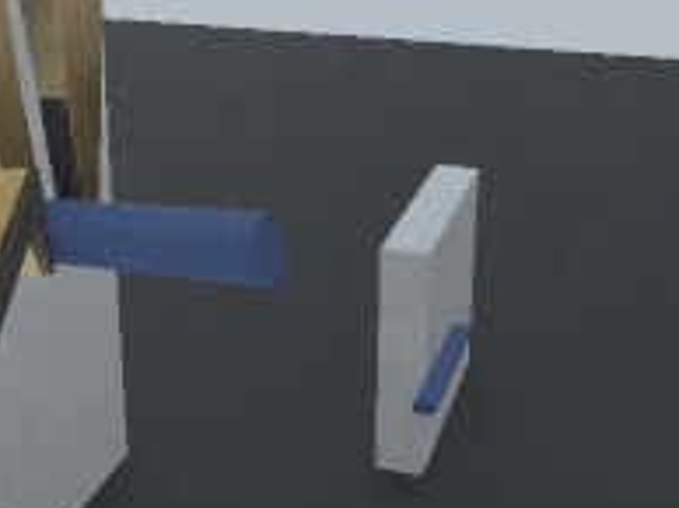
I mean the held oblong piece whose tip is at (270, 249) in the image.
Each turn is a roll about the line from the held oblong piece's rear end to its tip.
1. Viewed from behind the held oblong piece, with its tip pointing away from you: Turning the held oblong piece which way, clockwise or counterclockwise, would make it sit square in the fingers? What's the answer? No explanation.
Counterclockwise
